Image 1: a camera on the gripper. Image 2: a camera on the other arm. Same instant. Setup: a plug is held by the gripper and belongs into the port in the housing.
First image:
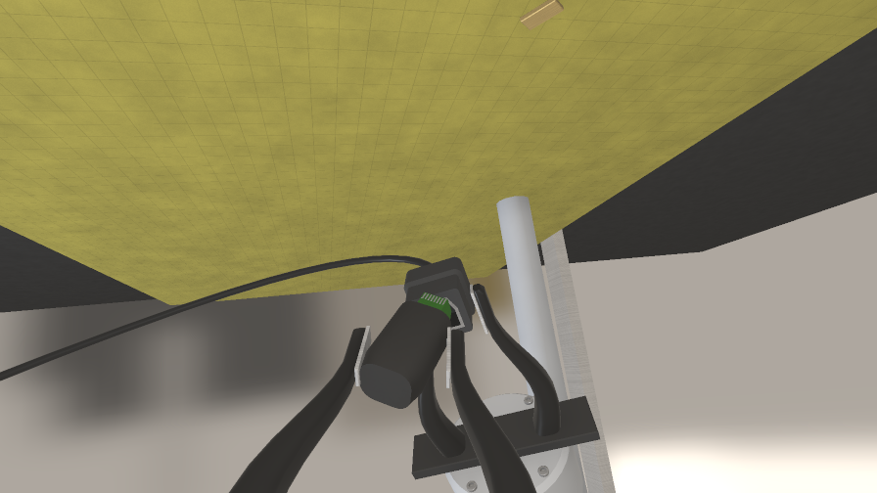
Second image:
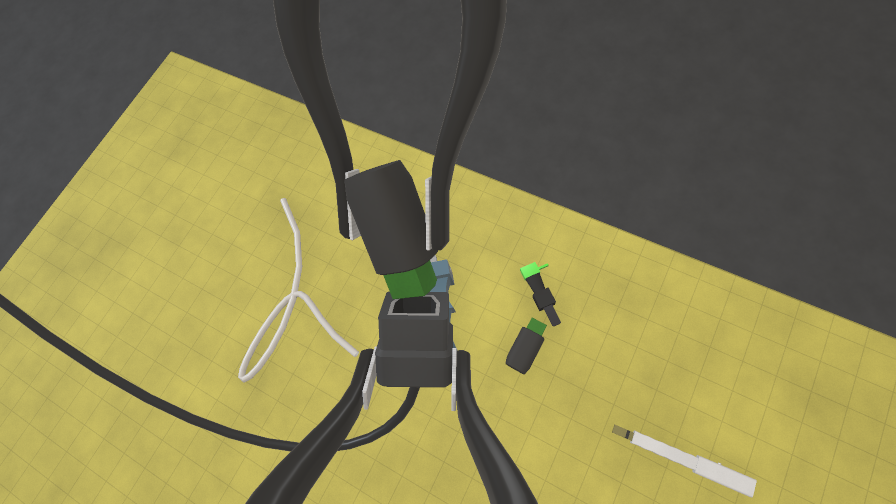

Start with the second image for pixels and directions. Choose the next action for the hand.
Tilt the plug's rear end 18.4° right and 5.0° to the near side, pivoting on its tip. Roll it 26.2° counterclockwise, as seen from its rear end. Shift the plug 1 mm left and 6 mm to the near side. Then slide it straight in.
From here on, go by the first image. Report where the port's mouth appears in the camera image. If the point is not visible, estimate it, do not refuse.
[439, 316]
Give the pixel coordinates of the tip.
[434, 308]
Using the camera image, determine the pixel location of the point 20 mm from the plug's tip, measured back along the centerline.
[413, 342]
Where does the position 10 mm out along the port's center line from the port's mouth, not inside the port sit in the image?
[438, 332]
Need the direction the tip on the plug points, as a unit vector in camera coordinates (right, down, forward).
[0.35, -0.45, 0.82]
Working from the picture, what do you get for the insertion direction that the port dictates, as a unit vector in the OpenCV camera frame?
[0.03, -0.43, 0.90]
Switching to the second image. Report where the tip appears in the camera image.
[417, 289]
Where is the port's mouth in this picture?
[415, 304]
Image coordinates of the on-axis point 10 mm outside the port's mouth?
[414, 275]
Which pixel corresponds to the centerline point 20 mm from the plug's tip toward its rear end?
[396, 233]
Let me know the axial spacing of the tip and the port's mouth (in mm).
3
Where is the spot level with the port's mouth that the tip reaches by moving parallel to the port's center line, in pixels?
[417, 296]
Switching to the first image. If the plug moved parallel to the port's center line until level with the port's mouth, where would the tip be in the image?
[435, 304]
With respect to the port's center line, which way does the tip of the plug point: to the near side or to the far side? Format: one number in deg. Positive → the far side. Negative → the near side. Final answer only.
-4.4
